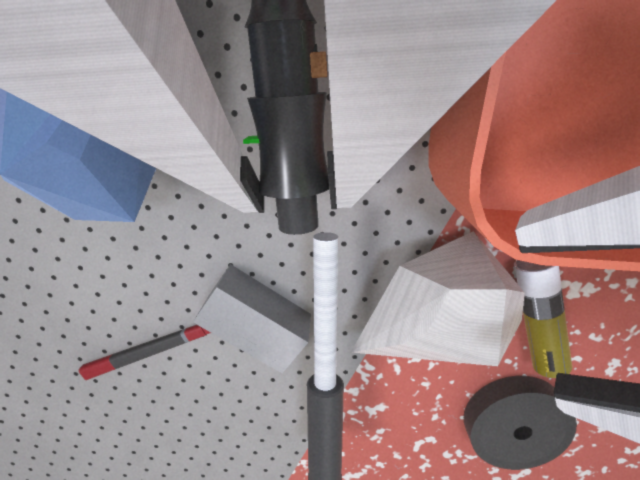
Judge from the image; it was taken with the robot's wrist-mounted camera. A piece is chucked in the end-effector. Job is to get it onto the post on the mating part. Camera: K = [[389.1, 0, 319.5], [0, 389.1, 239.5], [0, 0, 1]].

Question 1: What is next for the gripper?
Swing the piece's back end 3° to the right, pivoting on its leading end. Shift the piece 8 mm to the right and 1 mm nearer to the camera. Then push it straight on.
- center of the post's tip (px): (325, 236)
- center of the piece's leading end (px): (298, 227)
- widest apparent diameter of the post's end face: 25 px
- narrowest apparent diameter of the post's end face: 9 px
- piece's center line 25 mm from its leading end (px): (290, 136)
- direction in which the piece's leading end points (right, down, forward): [0.06, 0.92, 0.38]
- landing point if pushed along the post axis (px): (299, 236)
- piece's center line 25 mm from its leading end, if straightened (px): (296, 135)
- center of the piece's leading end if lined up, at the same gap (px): (325, 228)
